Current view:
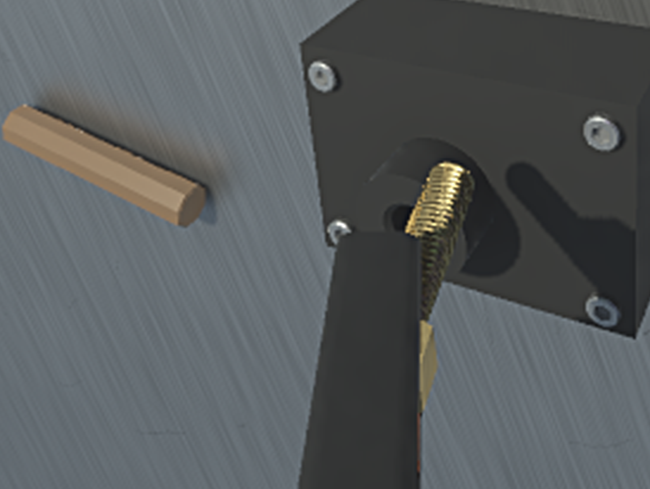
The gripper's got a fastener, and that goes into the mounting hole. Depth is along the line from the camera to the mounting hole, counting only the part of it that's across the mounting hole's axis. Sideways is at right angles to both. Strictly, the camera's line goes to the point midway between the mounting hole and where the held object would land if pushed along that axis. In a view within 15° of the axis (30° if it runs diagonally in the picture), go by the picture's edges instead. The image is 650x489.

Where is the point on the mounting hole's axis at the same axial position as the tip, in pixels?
(401, 239)
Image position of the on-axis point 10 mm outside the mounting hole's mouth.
(381, 265)
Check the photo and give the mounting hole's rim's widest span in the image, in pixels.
49
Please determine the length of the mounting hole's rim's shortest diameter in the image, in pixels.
33
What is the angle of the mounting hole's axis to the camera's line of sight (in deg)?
48.0
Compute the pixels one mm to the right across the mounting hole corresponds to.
5.7
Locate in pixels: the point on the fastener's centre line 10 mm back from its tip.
(435, 222)
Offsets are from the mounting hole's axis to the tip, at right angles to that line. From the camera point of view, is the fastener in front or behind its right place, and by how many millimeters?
In front, 18.6 mm
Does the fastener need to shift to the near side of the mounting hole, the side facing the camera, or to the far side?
far
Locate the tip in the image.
(452, 181)
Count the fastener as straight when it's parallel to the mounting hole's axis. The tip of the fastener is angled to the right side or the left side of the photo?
It is angled to the left side.
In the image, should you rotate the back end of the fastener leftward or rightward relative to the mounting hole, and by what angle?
Leftward, 11.3°
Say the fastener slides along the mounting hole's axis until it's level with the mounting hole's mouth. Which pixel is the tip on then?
(459, 171)
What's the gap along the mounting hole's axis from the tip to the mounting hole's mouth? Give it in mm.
2.9 mm
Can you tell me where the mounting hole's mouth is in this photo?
(409, 229)
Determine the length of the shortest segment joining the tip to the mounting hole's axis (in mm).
18.6
